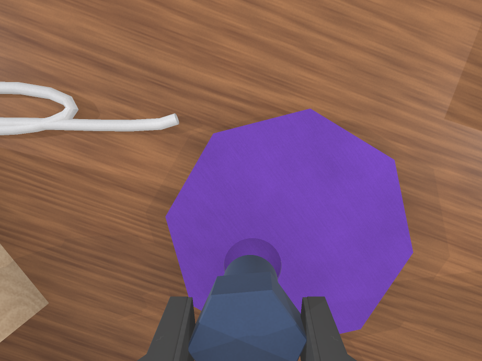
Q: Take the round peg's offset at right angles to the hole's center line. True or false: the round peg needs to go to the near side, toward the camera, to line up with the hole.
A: True
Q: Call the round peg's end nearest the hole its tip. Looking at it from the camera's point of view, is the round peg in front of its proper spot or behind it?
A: behind
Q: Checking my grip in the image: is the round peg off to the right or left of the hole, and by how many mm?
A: Left, 1.1 mm
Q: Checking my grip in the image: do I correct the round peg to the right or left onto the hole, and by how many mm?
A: Right, 1.1 mm
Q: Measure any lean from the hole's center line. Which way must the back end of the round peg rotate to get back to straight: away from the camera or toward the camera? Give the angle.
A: Away from the camera, 3°
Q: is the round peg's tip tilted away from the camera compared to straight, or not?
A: yes
